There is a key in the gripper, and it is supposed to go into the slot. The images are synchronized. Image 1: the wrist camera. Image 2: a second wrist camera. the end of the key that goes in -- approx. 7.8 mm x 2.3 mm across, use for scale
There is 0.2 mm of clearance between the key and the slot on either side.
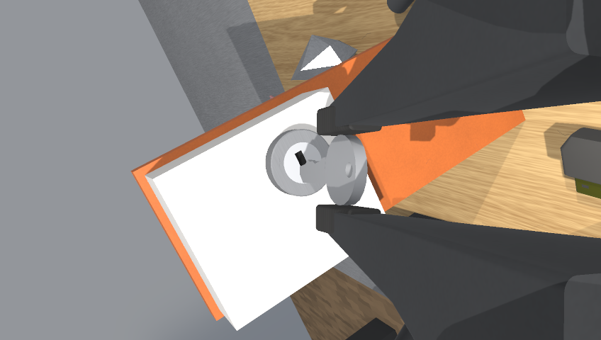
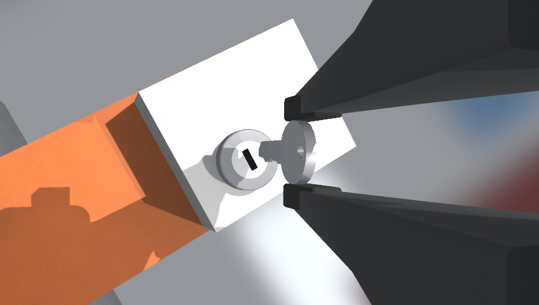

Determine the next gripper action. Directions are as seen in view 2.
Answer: Swing the key's rear end 3° toward the top of the picture, pivoting on its leading end. Roll it 29° counterclockwise, as seen from its rear end. Move the key 2.0 mm toward the bottom of the picture and 2.7 mm to the near side. Then slide it straight in.

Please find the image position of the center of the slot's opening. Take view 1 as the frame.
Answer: [303, 162]

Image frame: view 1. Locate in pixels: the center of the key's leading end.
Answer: [302, 170]

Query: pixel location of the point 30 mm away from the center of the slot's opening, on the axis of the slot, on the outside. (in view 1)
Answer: [344, 165]

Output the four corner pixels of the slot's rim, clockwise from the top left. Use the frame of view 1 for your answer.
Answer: [294, 153], [301, 150], [311, 171], [304, 175]

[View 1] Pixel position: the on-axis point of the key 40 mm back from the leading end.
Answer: [361, 169]

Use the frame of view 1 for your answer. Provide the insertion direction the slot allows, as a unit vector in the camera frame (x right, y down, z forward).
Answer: [-0.38, -0.04, 0.92]

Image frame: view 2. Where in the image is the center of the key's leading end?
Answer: [261, 152]

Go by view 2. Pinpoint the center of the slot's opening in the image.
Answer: [249, 159]

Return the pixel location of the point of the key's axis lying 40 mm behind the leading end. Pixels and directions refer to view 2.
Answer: [311, 152]

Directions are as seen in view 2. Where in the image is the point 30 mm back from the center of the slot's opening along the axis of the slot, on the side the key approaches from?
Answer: [279, 156]

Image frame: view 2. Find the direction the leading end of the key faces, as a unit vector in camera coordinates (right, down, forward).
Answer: [-0.36, 0.00, 0.93]

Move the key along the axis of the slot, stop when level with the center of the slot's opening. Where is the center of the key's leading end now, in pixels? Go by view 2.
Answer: [256, 153]

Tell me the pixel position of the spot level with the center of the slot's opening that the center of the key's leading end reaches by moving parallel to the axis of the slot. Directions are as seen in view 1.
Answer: [296, 169]
